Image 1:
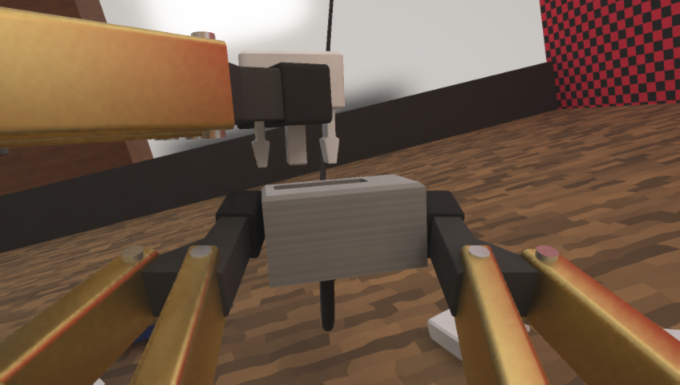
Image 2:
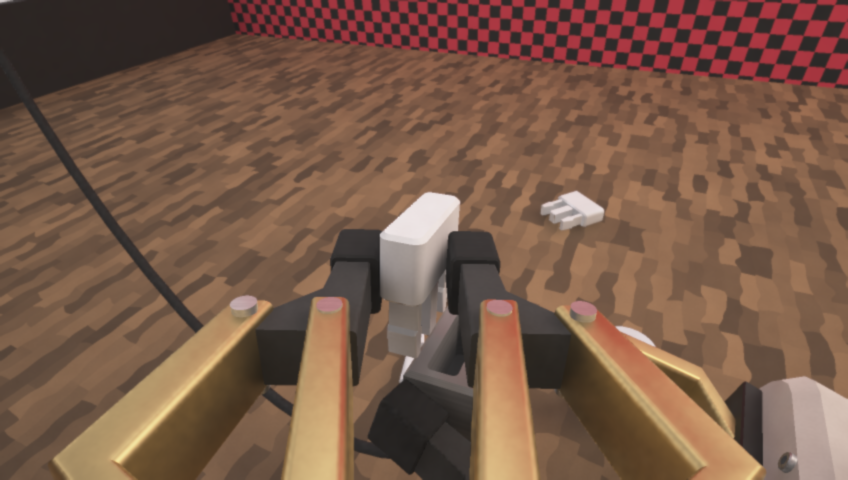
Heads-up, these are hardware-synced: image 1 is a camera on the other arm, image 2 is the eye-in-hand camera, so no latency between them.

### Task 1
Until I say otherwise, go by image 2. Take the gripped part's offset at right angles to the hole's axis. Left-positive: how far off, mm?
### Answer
11 mm
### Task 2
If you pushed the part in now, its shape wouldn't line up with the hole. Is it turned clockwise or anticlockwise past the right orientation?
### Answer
It's turned anticlockwise past it.
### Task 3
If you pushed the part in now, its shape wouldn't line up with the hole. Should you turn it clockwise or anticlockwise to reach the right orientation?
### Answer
Turn it clockwise.
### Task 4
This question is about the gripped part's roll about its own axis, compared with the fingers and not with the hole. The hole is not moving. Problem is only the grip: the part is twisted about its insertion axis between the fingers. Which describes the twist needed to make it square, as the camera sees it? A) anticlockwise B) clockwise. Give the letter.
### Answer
A
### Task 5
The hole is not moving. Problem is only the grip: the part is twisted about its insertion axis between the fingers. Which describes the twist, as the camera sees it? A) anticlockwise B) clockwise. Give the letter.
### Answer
B
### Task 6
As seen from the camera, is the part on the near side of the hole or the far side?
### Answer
near
